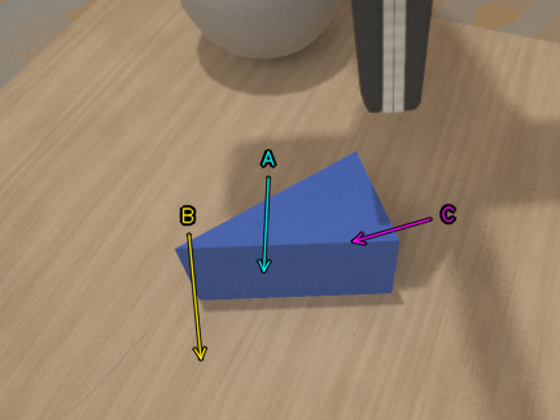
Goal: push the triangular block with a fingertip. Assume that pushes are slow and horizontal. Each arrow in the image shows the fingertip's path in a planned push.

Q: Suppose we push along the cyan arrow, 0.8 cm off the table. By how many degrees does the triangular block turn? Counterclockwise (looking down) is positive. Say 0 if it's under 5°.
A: 31
